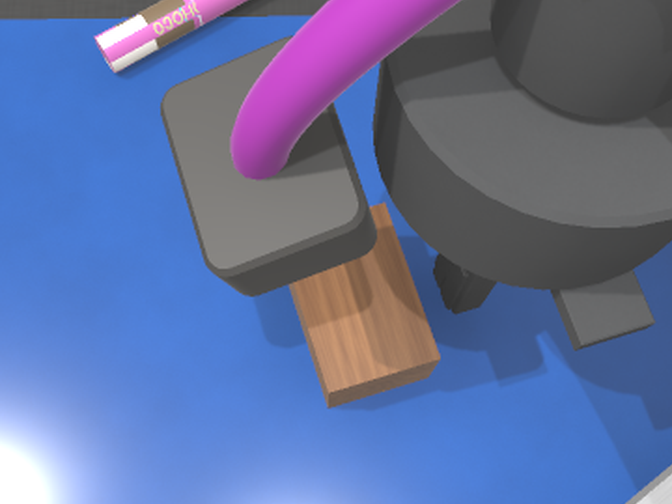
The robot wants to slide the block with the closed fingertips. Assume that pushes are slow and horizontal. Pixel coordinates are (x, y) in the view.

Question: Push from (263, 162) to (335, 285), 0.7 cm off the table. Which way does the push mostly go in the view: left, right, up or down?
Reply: down

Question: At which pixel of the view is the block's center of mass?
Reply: (355, 308)

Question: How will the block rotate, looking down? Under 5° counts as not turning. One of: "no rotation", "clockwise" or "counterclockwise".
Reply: no rotation
